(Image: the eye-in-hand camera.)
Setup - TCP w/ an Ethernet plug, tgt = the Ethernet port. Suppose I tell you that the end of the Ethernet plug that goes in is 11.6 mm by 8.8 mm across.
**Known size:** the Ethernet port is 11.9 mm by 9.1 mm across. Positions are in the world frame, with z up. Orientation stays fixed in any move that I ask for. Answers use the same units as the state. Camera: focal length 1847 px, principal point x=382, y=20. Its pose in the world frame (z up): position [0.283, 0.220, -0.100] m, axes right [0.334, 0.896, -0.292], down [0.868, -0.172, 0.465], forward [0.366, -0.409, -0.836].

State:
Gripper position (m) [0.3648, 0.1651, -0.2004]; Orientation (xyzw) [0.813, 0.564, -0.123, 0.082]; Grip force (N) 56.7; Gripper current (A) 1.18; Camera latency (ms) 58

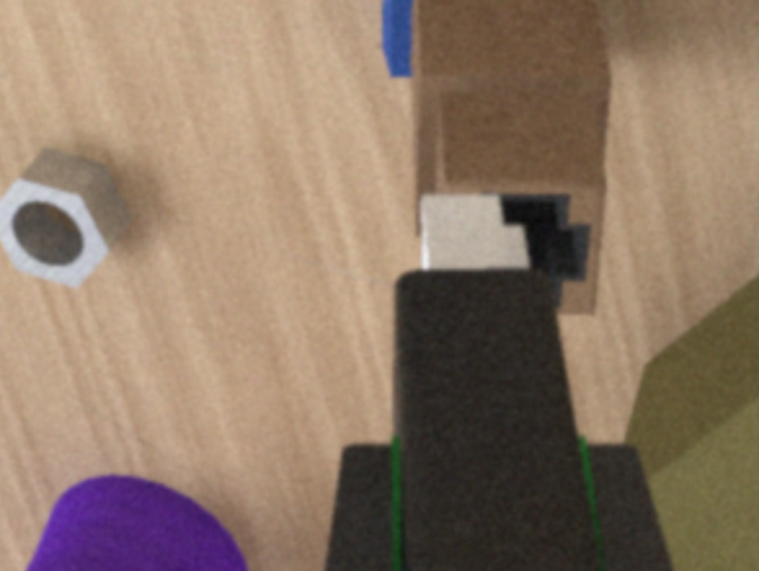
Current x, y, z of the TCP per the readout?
[0.3648, 0.1651, -0.2004]

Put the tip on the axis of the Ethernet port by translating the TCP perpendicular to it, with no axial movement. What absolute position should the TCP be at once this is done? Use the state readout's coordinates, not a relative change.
[0.3749, 0.1680, -0.2024]
